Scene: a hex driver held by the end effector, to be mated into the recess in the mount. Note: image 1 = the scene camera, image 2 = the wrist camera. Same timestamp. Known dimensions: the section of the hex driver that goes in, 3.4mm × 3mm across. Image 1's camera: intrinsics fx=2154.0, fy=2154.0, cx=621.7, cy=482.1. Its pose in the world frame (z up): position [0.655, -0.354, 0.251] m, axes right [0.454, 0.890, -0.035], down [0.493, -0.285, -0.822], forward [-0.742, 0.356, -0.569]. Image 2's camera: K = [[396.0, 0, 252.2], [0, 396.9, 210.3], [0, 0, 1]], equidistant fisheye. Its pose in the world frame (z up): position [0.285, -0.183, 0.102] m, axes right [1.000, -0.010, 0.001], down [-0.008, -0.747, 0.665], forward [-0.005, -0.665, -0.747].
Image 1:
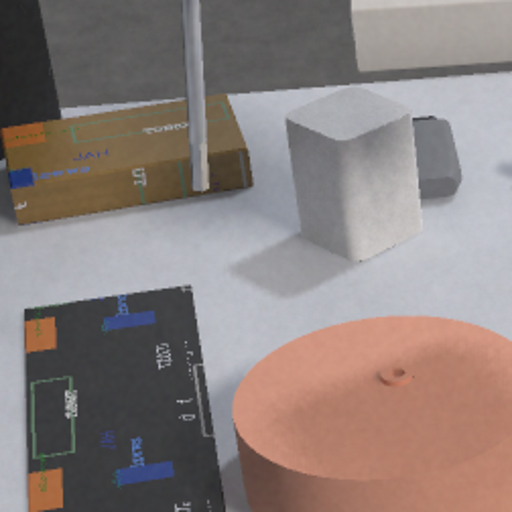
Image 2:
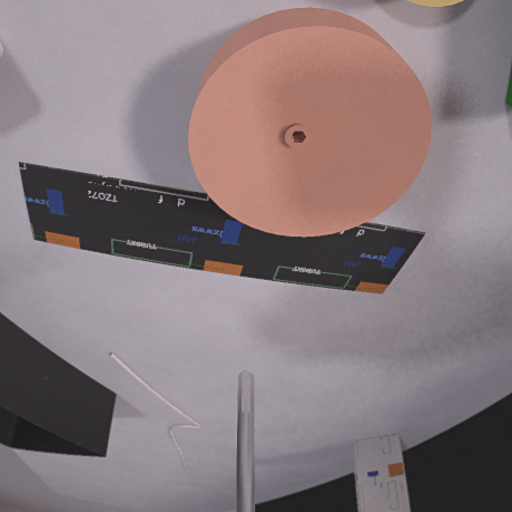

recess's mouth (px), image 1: (396, 373)
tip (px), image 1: (200, 188)
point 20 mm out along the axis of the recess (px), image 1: (386, 287)
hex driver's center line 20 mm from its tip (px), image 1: (195, 90)
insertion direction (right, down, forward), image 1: [0.04, 0.82, 0.57]
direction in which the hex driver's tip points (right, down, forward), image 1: [-0.05, 0.84, 0.53]
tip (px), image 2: (246, 374)
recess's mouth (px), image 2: (298, 137)
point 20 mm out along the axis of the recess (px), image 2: (307, 188)
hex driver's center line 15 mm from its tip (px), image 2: (245, 437)
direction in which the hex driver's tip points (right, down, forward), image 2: [0.00, -0.59, 0.81]
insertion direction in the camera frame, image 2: [0.00, -0.67, 0.75]
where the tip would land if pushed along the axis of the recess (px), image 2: (247, 230)
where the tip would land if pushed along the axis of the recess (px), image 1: (232, 384)
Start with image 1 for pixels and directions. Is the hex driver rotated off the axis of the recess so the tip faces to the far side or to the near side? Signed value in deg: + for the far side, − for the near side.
-1
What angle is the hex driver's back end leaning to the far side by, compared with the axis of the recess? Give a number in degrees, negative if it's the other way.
1
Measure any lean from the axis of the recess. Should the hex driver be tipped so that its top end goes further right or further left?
left
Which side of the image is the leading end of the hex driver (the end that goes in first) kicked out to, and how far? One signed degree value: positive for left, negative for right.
5°
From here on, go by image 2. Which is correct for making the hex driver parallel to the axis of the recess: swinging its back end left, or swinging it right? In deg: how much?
1 degree left
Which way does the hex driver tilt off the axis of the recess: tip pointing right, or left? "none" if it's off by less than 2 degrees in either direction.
none
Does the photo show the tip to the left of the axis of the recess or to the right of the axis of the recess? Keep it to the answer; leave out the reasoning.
left
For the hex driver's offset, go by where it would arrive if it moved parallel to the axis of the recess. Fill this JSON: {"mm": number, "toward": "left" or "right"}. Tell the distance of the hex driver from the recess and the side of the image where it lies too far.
{"mm": 14.8, "toward": "left"}
